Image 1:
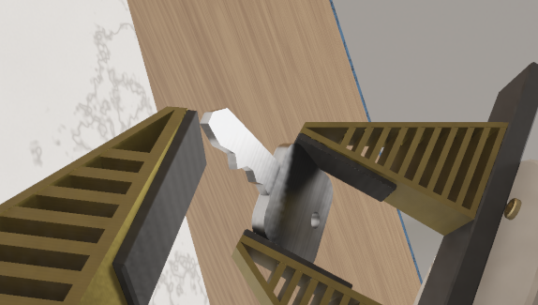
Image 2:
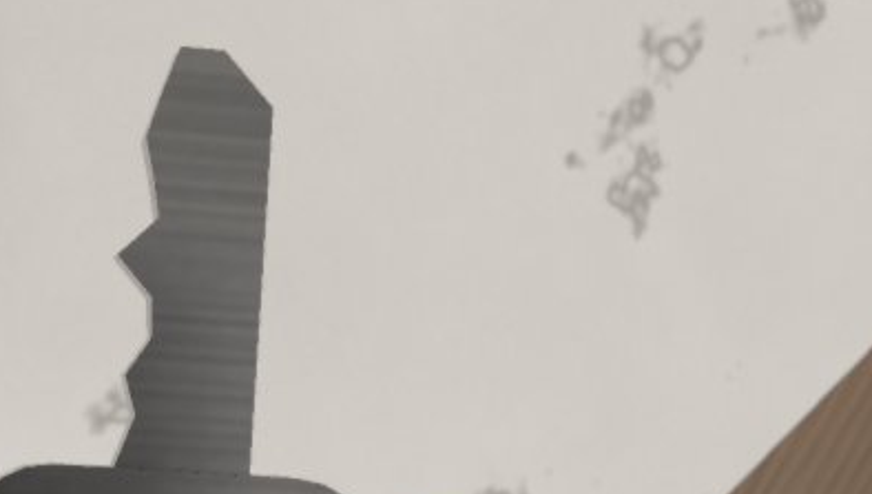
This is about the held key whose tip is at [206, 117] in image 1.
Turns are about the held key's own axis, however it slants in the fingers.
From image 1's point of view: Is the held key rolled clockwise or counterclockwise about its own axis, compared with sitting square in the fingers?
Counterclockwise
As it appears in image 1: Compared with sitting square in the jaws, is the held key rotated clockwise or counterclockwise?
Counterclockwise
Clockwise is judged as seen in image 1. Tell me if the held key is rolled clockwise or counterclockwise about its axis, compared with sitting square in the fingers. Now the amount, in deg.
Counterclockwise, 10°
